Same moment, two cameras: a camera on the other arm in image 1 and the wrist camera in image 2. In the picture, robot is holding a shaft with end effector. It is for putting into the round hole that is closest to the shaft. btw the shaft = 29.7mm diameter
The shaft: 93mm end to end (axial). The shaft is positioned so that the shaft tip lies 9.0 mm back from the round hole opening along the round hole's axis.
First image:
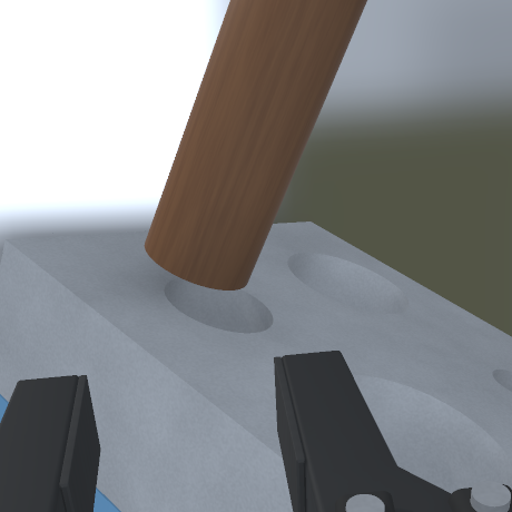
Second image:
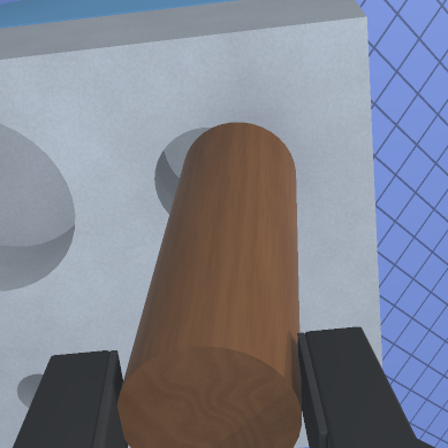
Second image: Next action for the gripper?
Swing the shaft's back end 3 degrees right and 3 degrees to the near side, pivoting on its tip. Shift the shaft 7.4 mm left and 5.8 mm to the far side. Then slide it straight in.
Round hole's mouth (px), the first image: (219, 303)
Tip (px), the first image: (197, 261)
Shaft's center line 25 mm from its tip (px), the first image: (229, 177)
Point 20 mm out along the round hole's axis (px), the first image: (241, 237)
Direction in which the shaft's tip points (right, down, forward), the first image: [-0.37, 0.83, 0.41]
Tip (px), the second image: (239, 176)
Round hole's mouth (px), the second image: (211, 182)
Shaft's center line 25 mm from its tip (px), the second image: (234, 221)
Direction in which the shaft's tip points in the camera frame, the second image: [0.00, -0.56, 0.83]
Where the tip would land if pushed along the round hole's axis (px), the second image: (239, 164)
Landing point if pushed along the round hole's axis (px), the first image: (188, 291)
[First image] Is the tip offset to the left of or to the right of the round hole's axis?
Left
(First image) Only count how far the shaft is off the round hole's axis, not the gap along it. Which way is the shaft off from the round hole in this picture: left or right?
left
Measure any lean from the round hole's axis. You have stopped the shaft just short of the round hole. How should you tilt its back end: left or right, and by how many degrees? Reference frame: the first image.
Left, 4°
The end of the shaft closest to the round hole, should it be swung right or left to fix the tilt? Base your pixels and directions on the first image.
It should be swung right.
